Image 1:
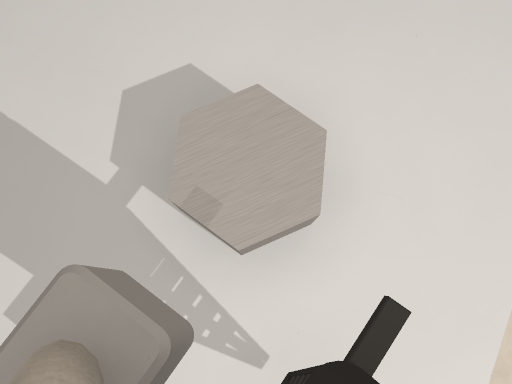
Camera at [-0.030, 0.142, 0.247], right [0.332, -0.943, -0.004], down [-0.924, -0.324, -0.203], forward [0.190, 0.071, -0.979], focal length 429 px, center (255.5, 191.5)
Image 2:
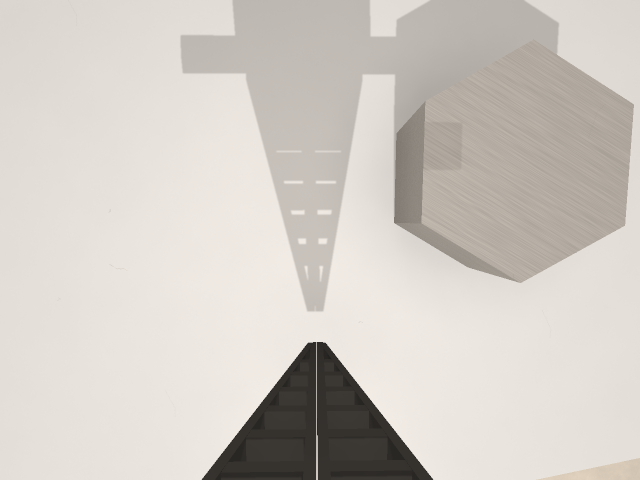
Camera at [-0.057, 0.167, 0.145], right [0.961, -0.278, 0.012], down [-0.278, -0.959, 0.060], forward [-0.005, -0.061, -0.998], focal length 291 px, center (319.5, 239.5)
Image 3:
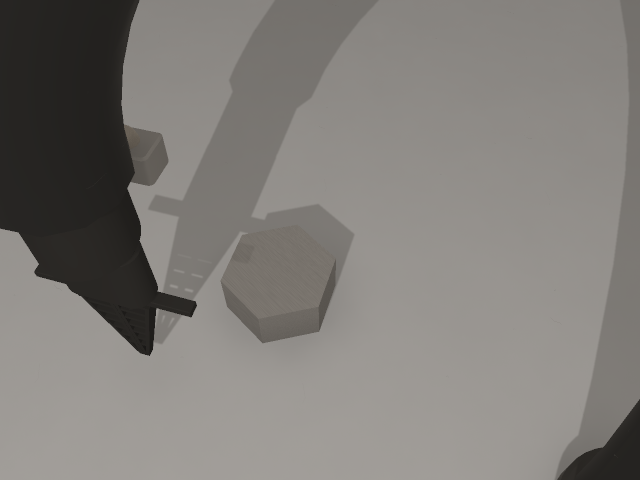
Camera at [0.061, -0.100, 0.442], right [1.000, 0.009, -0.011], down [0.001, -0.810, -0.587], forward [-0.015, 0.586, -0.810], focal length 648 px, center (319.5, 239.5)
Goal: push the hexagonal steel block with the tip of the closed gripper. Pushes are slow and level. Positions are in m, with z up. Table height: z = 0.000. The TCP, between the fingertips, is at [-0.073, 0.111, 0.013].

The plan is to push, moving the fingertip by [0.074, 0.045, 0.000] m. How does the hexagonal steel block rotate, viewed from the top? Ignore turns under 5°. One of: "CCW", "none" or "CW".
none

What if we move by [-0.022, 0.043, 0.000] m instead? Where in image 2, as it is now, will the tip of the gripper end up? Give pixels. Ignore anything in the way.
[243, 272]

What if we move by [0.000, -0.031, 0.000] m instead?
[335, 410]
